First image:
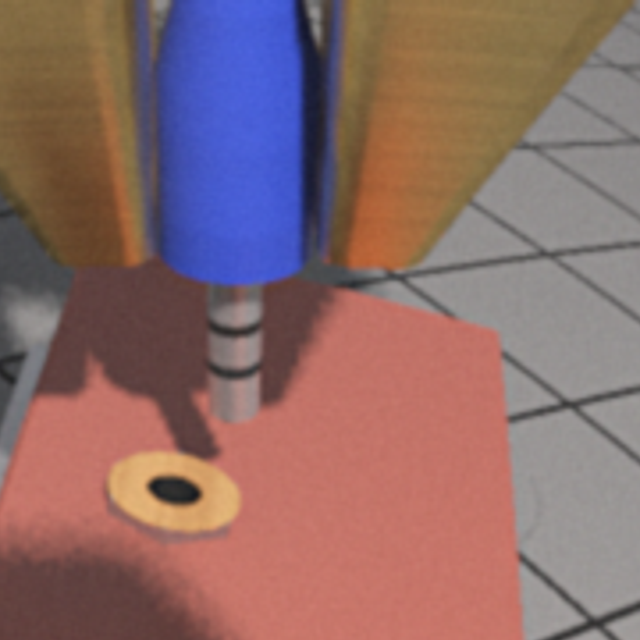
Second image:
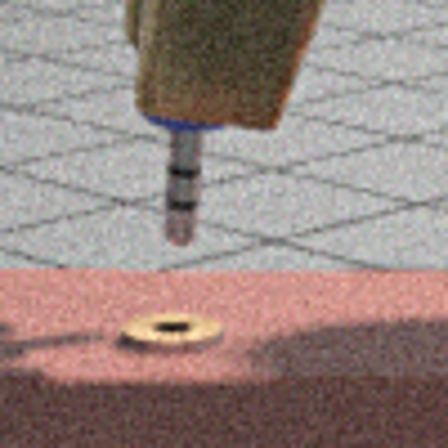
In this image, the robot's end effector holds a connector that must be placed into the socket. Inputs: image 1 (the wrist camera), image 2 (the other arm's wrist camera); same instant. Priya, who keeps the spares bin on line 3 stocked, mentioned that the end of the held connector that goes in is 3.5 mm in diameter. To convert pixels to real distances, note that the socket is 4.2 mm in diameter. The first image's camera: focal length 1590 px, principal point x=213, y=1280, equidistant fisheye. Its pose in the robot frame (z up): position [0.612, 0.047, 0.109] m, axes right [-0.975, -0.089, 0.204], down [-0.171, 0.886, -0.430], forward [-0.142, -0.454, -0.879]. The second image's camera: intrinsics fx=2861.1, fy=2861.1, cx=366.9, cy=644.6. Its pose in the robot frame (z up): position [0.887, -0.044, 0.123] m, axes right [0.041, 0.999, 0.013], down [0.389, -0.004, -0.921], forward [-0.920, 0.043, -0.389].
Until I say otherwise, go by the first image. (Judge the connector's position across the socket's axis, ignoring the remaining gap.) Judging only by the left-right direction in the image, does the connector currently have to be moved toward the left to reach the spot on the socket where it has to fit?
Yes
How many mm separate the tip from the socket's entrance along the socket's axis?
8.3 mm
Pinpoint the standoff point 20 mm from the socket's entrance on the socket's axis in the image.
x=232, y=260
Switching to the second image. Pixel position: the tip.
x=179, y=241
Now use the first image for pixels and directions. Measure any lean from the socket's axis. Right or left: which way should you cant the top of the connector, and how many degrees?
Right, 11 degrees
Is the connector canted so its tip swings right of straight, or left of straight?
Right
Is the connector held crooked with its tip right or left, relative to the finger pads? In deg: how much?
0°
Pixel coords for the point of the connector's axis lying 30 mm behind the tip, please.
x=237, y=27
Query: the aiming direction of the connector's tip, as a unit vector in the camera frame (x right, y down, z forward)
[0.00, 0.39, 0.92]
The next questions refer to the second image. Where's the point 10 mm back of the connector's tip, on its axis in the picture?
x=185, y=149
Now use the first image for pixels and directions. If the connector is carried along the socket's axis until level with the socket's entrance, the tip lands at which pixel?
x=209, y=504
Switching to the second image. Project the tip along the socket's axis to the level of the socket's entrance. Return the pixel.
x=180, y=320
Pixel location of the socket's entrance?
x=172, y=328
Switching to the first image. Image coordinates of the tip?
x=233, y=414
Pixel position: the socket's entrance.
x=174, y=490
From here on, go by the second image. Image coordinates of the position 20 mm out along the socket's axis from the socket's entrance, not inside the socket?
x=169, y=131
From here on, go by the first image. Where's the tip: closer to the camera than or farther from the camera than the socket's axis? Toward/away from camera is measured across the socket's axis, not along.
closer
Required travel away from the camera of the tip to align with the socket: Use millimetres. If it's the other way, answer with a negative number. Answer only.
0.7
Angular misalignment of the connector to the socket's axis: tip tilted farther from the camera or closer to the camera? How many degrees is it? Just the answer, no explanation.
farther, 5°
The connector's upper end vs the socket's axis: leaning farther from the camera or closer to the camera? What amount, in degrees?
closer, 5°
